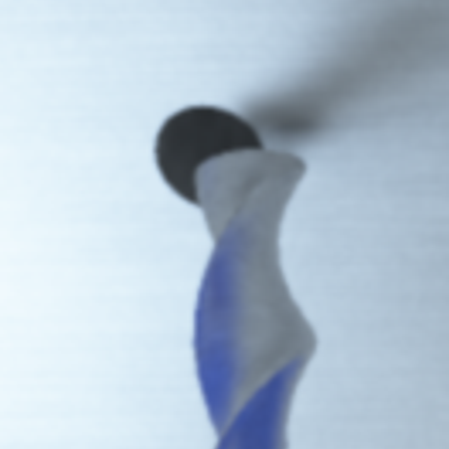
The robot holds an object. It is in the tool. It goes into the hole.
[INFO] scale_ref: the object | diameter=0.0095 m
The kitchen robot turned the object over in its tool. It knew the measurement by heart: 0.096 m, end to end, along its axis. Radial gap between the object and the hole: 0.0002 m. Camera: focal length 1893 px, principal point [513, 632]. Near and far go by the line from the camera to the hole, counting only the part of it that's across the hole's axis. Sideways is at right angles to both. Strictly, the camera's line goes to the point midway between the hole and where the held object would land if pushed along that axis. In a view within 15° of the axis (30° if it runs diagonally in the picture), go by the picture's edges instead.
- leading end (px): [251, 171]
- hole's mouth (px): [210, 158]
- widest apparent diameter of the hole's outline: 118 px
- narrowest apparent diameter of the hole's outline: 100 px
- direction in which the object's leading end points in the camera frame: [-0.11, -0.72, 0.68]
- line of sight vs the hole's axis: 29 degrees
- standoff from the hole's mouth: 4.4 mm
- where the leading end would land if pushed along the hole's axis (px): [260, 148]

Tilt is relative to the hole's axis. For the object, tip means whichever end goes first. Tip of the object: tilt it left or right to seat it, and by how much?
Right by 12°

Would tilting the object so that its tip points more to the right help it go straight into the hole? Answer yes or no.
yes

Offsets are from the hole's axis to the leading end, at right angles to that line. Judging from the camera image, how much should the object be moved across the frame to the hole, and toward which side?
3.6 mm toward the left

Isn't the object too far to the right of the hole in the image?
Yes

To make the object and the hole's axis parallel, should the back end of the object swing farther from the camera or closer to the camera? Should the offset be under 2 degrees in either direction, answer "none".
none

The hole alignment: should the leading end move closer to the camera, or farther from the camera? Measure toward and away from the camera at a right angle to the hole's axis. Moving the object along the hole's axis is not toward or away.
farther
